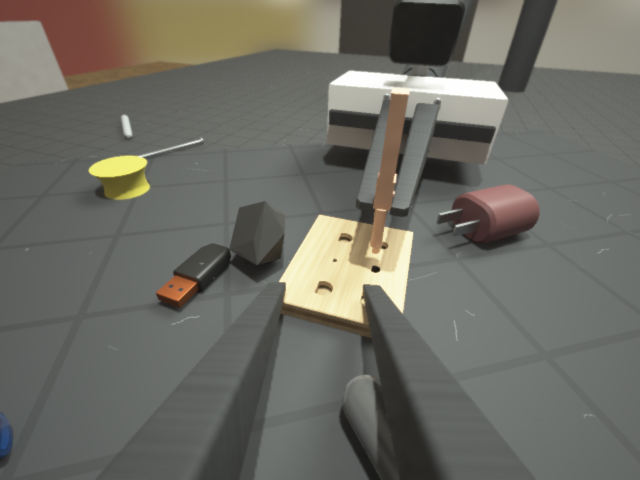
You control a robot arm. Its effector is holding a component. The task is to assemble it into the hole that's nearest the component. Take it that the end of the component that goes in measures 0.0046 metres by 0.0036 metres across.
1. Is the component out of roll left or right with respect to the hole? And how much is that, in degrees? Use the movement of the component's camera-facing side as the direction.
Hard to tell from this view: probably between 3° left and 34° right. I'd look again from closer, or from another side.
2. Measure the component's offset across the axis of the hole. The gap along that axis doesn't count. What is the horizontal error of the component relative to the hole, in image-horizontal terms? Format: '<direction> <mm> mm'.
left 1.4 mm
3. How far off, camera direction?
3.0 mm too far from the camera.
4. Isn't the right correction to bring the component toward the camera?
Yes
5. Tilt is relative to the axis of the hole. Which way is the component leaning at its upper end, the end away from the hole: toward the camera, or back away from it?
Toward the camera
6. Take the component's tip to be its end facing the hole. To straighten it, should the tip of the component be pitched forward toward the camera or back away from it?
The tip should be pitched forward toward the camera.
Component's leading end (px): (374, 251)
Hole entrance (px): (375, 269)
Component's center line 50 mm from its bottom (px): (391, 146)
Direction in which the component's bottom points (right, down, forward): [-0.01, 0.78, 0.62]
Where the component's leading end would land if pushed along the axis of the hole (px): (372, 264)
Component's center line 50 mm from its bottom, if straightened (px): (392, 144)
